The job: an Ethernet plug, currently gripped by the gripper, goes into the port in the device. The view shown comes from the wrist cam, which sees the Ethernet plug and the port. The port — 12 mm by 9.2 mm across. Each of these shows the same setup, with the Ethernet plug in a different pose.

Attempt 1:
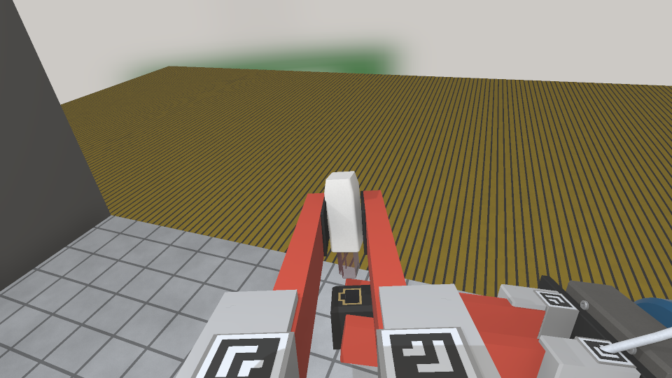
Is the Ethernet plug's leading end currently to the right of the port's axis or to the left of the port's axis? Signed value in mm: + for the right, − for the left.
0
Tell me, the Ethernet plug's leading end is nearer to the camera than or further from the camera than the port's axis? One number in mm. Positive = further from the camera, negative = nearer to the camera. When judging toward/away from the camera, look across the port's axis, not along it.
6
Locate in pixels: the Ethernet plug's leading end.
[351, 272]
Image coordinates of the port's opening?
[352, 296]

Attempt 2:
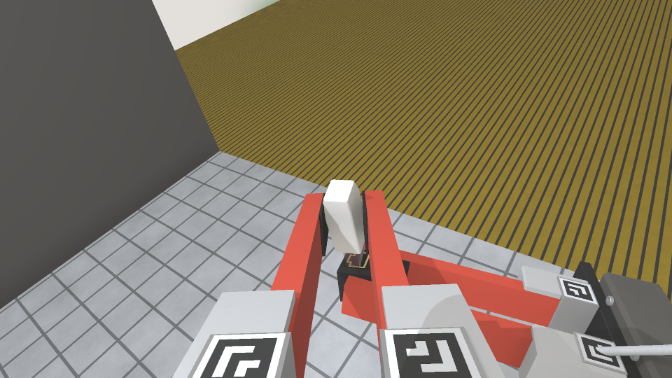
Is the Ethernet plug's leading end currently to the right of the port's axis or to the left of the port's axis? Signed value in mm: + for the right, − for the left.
-2
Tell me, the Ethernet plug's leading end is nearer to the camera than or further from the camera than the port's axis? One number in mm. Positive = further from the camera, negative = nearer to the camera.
-4
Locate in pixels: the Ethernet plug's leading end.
[356, 257]
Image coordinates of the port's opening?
[359, 259]

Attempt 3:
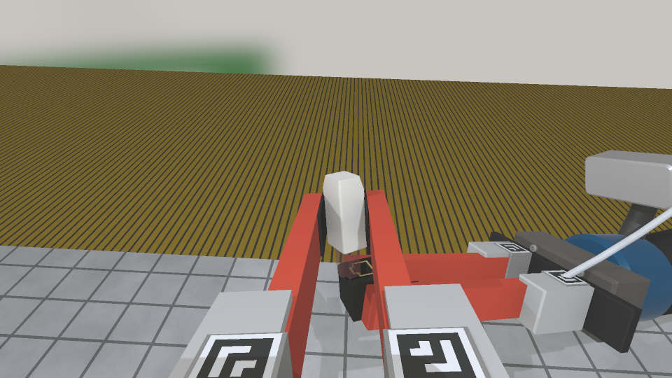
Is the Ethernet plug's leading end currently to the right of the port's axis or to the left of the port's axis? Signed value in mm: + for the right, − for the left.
-7
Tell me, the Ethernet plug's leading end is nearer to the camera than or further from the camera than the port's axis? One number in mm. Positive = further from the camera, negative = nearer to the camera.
-4
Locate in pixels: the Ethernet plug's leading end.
[349, 272]
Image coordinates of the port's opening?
[363, 268]

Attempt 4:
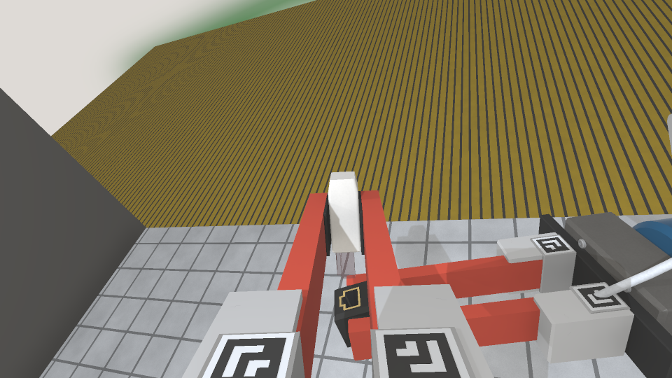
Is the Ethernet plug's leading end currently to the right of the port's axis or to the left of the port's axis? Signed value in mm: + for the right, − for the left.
4
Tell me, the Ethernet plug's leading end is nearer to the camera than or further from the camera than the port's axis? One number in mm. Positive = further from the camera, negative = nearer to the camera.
-2
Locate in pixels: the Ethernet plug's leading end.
[348, 272]
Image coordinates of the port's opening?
[351, 298]

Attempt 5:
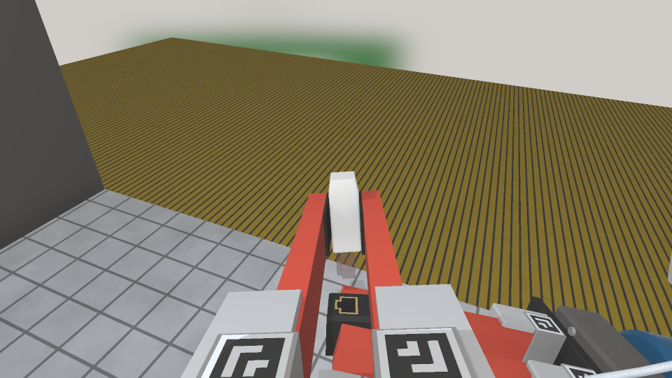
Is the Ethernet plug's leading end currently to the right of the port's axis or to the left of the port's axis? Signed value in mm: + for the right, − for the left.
-1
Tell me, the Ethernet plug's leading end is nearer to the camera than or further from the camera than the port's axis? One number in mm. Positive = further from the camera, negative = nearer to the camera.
5
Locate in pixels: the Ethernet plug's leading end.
[348, 272]
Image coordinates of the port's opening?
[348, 305]

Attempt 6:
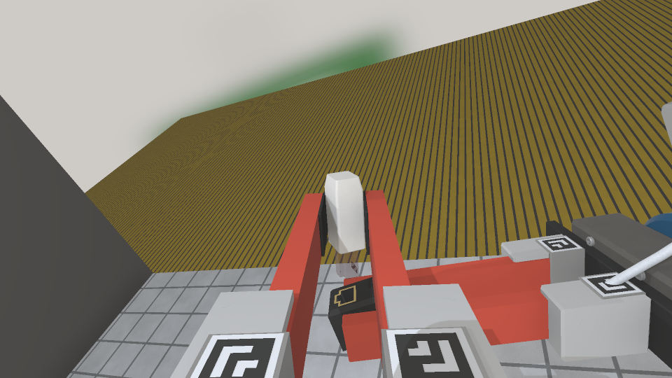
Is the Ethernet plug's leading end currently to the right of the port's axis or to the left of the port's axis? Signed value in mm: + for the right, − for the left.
5
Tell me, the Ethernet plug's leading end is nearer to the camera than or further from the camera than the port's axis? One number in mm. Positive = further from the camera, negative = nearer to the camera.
3
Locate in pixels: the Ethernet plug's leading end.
[348, 272]
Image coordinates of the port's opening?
[347, 295]

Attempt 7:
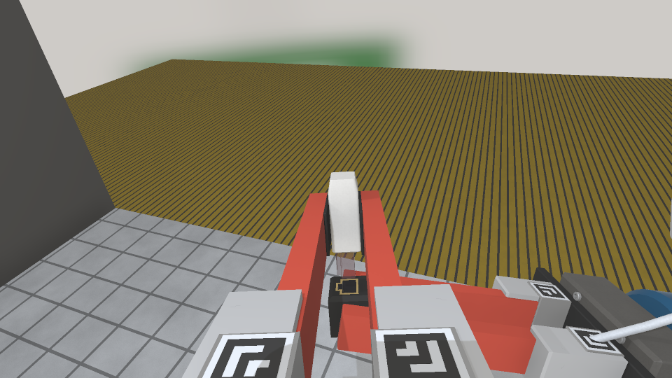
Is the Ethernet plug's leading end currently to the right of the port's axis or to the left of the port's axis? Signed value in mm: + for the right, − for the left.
0
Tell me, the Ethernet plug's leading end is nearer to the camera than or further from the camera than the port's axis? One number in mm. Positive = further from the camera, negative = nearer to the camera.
0
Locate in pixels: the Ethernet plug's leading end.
[348, 272]
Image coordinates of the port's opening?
[349, 286]
